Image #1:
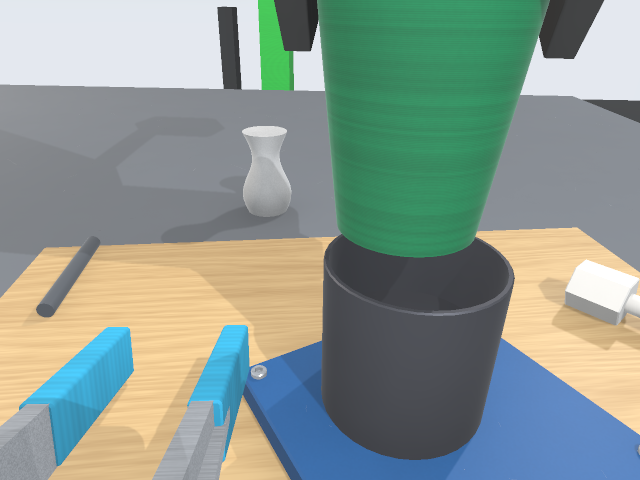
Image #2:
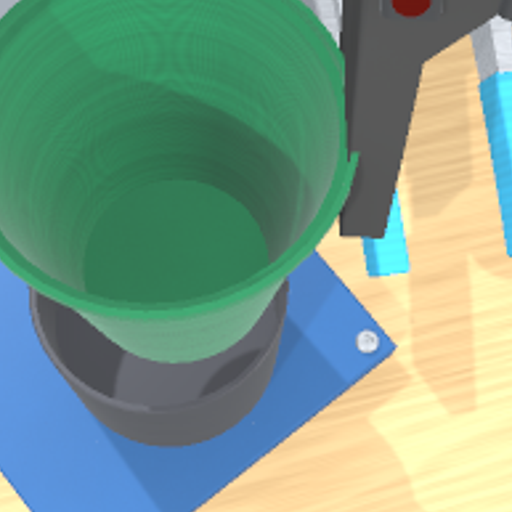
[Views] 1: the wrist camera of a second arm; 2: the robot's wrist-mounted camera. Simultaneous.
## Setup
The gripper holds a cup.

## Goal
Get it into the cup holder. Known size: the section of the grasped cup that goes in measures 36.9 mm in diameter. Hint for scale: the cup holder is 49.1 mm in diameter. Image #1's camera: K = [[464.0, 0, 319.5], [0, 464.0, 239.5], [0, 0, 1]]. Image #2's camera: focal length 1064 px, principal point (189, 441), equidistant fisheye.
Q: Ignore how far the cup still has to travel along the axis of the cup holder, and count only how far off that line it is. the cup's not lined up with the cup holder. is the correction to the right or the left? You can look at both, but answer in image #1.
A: to the right
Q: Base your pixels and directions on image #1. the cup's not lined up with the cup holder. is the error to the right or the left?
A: to the left
